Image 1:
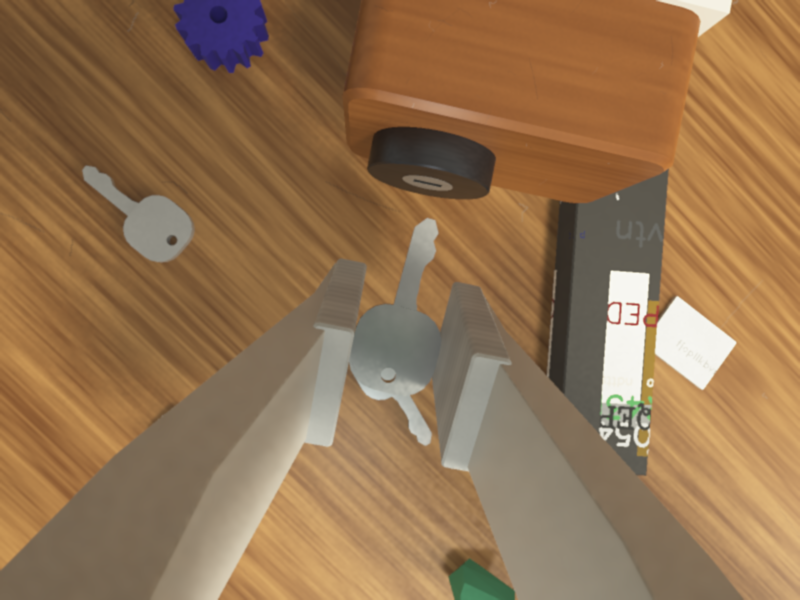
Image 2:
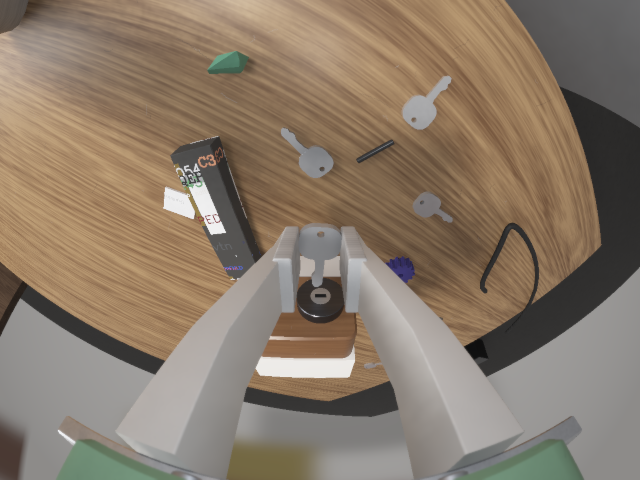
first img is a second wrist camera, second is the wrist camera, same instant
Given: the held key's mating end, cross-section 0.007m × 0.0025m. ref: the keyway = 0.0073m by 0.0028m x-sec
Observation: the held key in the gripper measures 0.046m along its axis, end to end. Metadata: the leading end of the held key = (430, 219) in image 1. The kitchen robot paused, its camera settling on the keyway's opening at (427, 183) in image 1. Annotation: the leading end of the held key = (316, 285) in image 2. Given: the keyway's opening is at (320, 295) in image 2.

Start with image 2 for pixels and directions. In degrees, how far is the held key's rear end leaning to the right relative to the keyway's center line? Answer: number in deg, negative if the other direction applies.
4
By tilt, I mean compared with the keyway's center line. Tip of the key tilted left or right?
Left
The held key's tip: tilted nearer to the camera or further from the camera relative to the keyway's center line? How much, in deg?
nearer, 3 degrees
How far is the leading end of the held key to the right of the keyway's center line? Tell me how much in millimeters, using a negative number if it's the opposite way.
-2.8
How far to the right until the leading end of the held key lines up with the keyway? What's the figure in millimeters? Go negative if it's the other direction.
2.8
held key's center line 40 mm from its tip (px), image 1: (389, 367)
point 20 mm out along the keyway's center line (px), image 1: (412, 260)
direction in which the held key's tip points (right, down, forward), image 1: [0.26, -0.96, -0.05]
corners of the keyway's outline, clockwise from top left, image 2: (314, 294), (326, 294), (326, 297), (314, 297)
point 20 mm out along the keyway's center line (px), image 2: (320, 276)
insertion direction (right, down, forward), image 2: [0.00, 0.74, 0.67]
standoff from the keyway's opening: 8.6 mm
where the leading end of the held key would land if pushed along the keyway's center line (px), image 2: (316, 293)
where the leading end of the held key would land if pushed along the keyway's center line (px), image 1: (437, 187)
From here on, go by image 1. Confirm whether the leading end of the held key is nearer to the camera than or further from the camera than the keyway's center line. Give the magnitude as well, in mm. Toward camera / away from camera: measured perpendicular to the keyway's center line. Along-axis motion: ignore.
further, 2.2 mm
